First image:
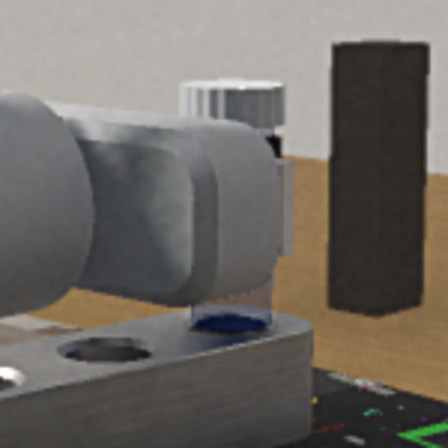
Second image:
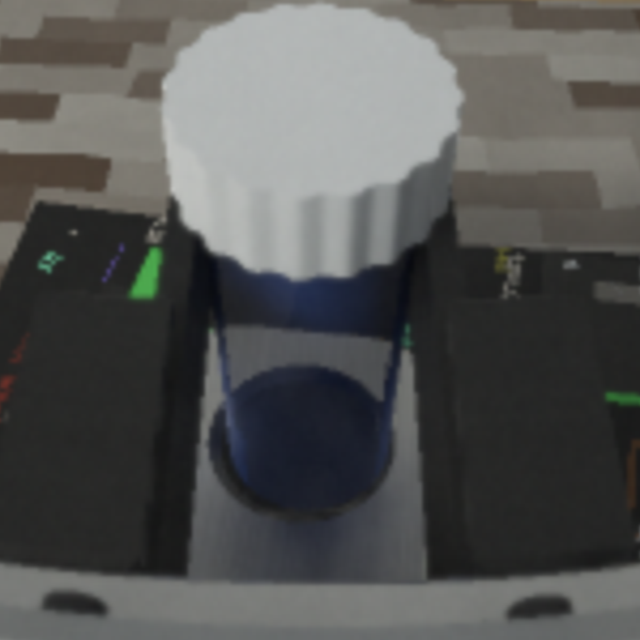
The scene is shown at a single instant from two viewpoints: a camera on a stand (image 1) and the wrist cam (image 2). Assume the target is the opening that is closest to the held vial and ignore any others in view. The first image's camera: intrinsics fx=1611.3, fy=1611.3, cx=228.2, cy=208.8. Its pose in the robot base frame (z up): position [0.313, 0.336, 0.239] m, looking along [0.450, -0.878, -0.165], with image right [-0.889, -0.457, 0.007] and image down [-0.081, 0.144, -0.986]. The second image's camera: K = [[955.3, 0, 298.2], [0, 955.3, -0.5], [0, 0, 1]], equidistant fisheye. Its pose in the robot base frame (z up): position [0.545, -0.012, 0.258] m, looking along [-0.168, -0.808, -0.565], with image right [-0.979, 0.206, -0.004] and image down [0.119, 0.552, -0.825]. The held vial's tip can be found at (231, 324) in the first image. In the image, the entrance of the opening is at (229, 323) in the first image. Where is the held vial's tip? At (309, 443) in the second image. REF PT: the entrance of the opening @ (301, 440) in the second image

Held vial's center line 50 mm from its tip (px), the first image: (232, 159)
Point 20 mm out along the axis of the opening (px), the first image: (230, 258)
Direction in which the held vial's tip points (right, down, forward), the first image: [-0.01, 0.99, 0.17]
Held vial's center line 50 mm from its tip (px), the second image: (311, 235)
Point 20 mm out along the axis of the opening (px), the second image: (301, 371)
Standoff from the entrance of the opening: 0.1 mm
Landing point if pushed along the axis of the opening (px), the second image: (309, 443)
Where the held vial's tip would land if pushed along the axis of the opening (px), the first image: (231, 324)

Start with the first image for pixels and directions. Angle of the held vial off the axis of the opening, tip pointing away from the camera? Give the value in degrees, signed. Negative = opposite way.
0

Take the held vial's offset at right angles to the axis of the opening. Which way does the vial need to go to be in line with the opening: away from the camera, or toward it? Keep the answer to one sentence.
It needs to go away from the camera.

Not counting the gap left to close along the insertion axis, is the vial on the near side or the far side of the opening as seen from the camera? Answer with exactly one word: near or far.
near
